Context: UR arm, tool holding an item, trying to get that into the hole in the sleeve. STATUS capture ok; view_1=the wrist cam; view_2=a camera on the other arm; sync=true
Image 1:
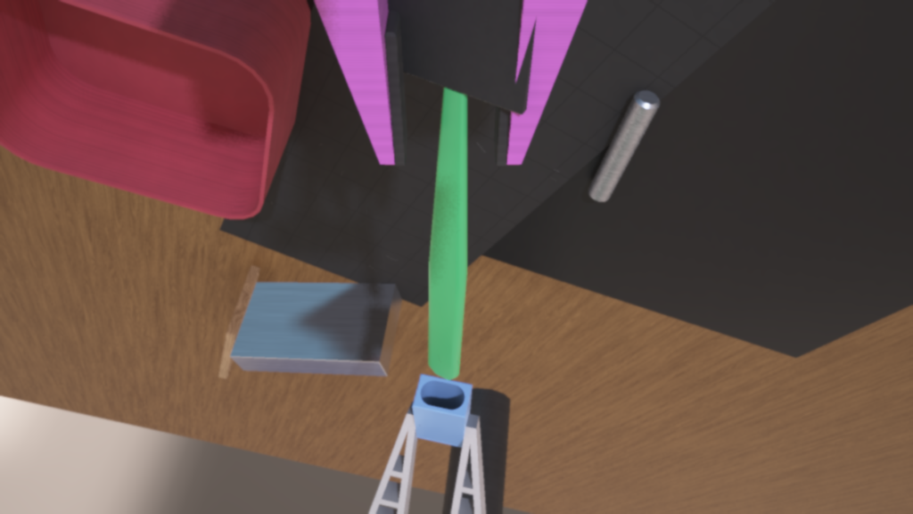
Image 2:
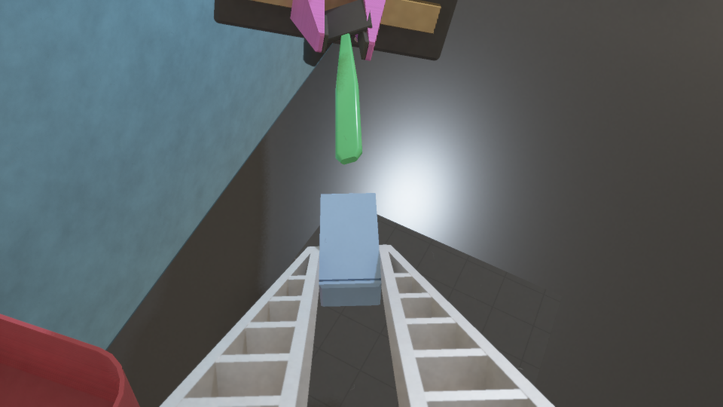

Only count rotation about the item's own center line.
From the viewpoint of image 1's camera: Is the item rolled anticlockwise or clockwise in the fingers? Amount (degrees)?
30.0° clockwise
